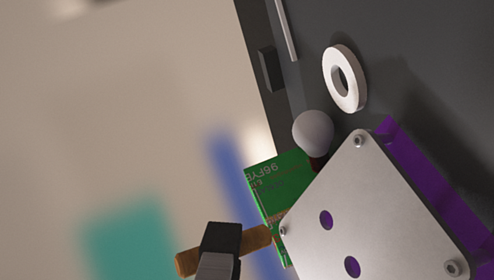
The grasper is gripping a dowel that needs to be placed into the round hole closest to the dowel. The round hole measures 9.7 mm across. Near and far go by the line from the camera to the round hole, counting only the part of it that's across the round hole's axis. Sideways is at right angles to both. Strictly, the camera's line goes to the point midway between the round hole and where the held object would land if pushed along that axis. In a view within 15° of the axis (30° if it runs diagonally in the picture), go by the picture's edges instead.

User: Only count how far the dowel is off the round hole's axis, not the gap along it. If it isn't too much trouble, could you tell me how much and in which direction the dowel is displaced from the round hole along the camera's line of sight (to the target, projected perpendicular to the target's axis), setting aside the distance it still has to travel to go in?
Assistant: 2.8 mm toward the camera
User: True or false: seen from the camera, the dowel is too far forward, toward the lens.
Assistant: True
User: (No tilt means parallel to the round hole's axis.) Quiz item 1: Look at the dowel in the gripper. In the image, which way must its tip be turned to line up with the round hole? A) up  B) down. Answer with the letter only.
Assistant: B
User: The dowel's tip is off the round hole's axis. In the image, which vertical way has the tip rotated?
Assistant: Up
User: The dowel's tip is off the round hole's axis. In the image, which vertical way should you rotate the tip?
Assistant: Down
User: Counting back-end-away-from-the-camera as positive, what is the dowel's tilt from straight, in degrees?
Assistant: 4 degrees
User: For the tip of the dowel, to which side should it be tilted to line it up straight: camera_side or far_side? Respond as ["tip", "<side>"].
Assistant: ["tip", "far_side"]
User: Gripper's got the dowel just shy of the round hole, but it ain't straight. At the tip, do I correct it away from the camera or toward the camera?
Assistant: Away
